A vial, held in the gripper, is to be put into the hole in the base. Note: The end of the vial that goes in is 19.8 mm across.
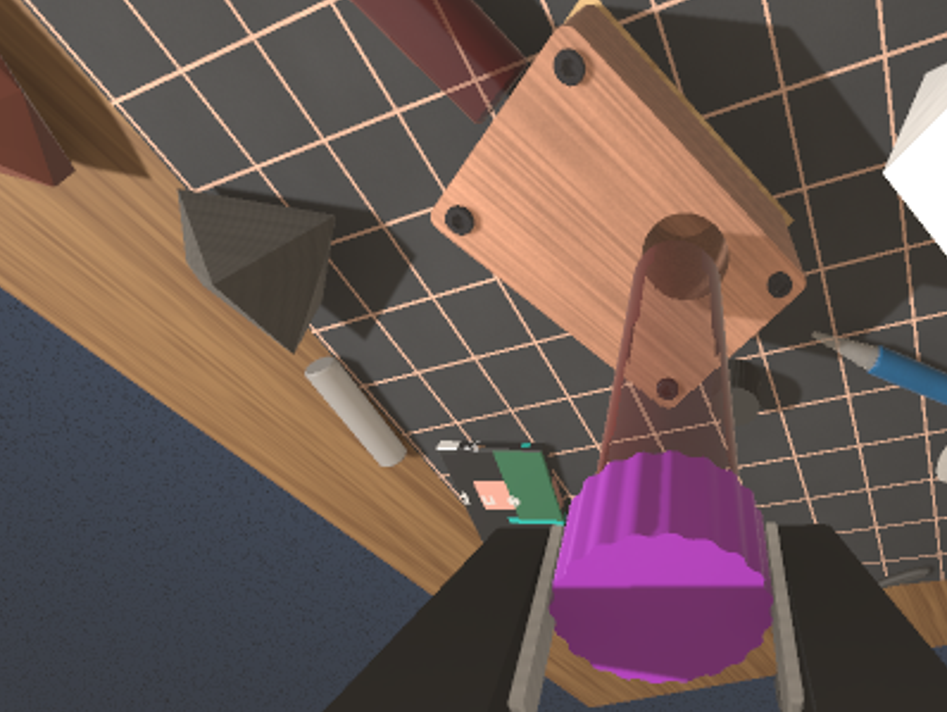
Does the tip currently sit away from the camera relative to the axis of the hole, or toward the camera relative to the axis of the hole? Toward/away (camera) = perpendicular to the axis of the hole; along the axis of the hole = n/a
away
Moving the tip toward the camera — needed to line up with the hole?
yes
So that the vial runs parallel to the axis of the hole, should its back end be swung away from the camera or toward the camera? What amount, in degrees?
away, 2 degrees
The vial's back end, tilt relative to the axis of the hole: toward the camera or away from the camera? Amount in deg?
toward, 2 degrees
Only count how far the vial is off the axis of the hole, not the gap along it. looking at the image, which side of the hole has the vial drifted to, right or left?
left
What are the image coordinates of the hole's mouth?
(685, 258)
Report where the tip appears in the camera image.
(676, 283)
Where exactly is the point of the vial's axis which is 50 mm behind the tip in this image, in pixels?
(671, 394)
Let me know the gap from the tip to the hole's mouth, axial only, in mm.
8.4 mm
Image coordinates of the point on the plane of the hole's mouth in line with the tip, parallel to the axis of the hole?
(676, 269)
